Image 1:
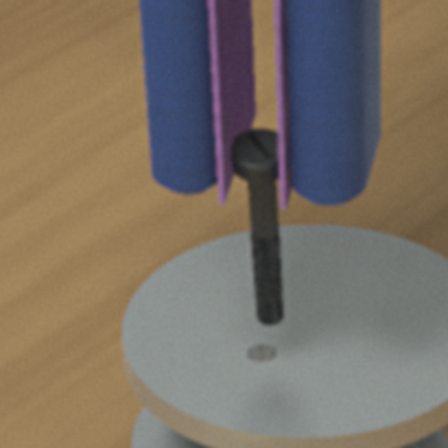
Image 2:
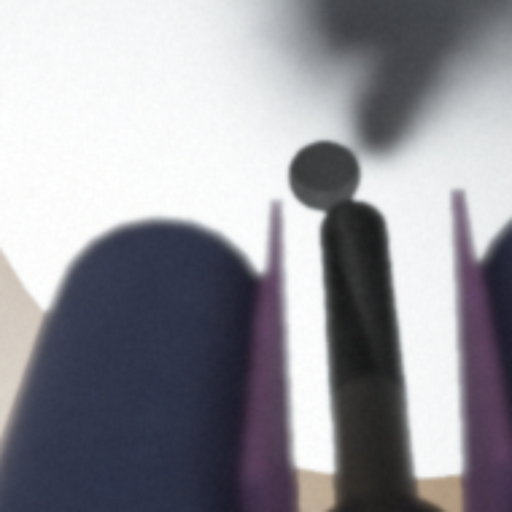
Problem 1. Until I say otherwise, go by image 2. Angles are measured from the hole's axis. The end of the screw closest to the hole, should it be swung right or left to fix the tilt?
It should be swung right.
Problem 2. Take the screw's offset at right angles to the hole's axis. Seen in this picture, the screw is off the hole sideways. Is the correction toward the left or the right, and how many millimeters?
Toward the left, 1.6 mm
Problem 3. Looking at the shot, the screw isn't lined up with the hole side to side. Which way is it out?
Right
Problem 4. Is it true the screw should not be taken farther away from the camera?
Yes
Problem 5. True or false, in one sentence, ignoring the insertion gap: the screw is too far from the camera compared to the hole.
True, it is too far from the camera.
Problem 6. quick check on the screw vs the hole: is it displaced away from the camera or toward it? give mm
away from the camera, 0.9 mm
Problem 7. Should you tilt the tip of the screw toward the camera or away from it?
away
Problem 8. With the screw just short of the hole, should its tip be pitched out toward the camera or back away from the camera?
Back away from the camera
